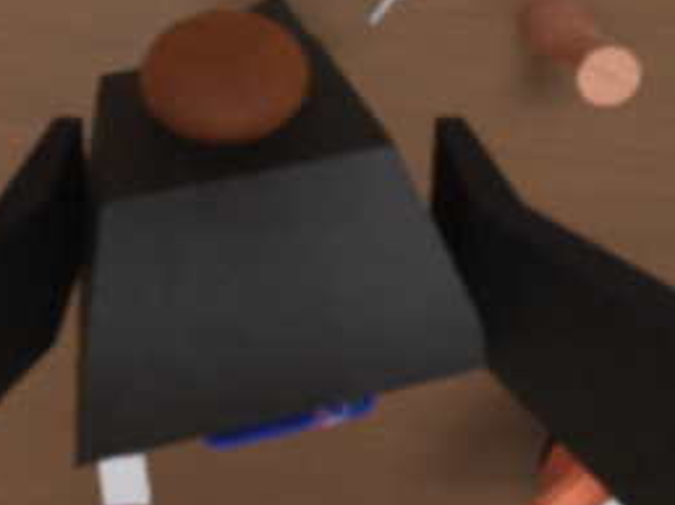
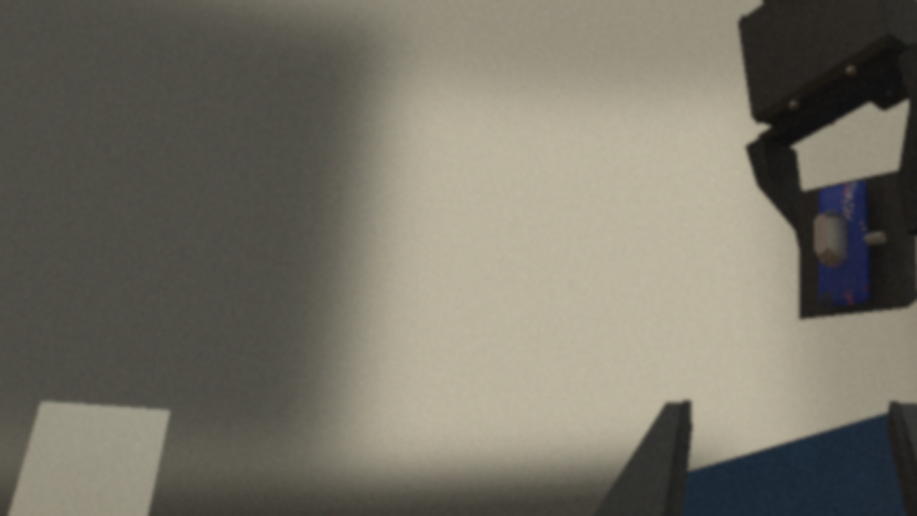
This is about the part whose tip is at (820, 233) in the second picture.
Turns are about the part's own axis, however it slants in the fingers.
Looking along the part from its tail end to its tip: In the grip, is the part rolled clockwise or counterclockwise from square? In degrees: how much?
Counterclockwise, 11°

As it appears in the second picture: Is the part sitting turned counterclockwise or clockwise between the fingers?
Clockwise

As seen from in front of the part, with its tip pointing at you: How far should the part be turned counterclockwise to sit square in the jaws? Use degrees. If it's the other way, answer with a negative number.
11

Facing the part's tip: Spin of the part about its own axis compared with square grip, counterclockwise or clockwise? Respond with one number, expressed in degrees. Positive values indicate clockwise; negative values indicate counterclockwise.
11
